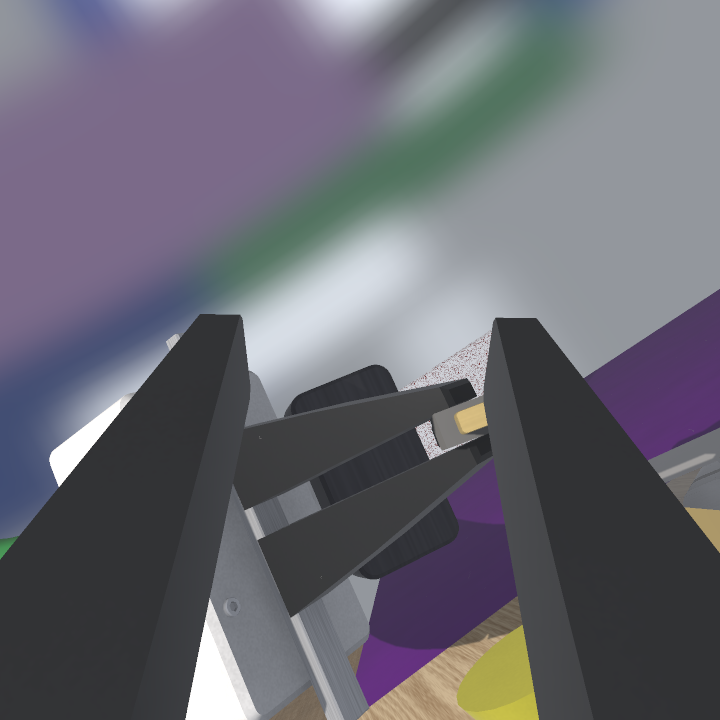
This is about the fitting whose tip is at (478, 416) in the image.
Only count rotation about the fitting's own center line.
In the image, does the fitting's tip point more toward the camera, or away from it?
Toward
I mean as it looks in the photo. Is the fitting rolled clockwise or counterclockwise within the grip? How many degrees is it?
Clockwise, 4.5 degrees
